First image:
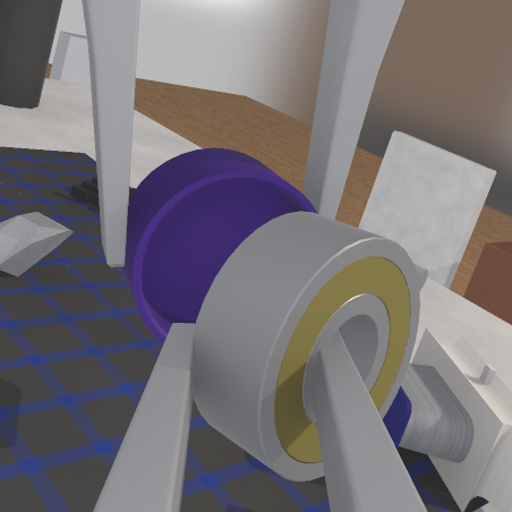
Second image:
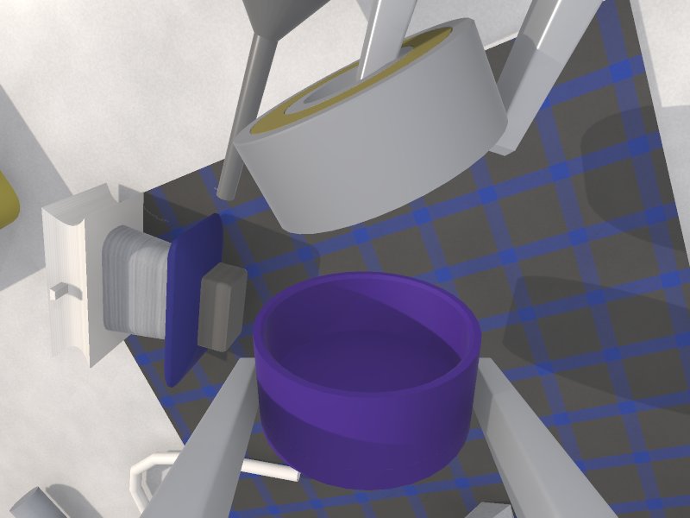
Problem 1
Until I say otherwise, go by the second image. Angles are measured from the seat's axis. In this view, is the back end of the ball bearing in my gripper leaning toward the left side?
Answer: Yes
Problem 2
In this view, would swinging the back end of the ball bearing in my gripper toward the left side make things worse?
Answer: Yes
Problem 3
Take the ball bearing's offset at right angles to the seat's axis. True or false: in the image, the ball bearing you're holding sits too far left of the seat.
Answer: False
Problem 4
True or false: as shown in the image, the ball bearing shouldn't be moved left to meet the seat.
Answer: False
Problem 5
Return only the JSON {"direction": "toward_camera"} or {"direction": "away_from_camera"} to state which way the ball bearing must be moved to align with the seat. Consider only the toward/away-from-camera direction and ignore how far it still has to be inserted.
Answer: {"direction": "away_from_camera"}
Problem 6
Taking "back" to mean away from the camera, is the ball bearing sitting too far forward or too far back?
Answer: too far forward
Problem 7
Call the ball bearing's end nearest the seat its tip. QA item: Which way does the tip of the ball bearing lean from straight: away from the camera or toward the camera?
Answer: The tip leans 2° away from the camera.
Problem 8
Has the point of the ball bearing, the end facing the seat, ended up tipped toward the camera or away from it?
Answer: Away from it
